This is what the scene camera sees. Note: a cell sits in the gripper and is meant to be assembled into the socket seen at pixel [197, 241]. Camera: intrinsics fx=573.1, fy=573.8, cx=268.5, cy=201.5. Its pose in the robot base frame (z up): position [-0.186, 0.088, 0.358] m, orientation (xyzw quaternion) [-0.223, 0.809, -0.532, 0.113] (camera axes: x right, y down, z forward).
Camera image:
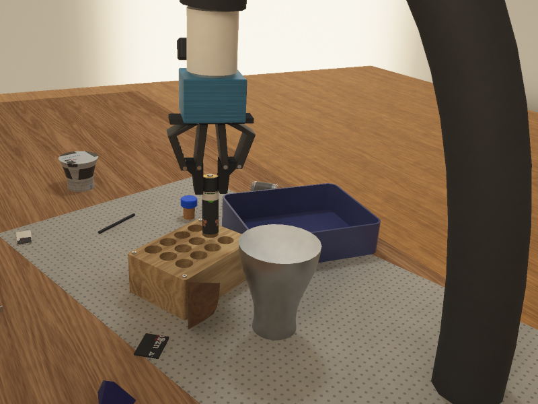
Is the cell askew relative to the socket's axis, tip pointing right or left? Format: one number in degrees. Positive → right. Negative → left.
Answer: 1
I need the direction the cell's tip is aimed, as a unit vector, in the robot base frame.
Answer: [-0.10, 0.12, -0.99]
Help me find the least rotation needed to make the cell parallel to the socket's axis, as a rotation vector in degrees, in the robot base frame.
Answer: [-7, -6, 0]
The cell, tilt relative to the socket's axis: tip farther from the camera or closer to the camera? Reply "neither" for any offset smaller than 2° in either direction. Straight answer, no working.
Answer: Closer
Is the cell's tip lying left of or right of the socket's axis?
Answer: Right
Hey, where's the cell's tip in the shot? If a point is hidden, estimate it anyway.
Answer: [210, 232]
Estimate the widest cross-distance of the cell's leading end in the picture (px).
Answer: 16 px
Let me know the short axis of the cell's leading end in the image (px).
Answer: 5 px
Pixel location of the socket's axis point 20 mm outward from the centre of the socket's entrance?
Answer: [197, 225]
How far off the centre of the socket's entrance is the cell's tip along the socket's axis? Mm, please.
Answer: 11 mm
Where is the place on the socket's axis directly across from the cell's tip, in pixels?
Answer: [197, 232]
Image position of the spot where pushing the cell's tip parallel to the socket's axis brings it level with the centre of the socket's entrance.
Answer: [210, 241]
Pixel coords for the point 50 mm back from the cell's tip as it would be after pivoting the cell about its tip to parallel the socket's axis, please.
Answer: [211, 191]
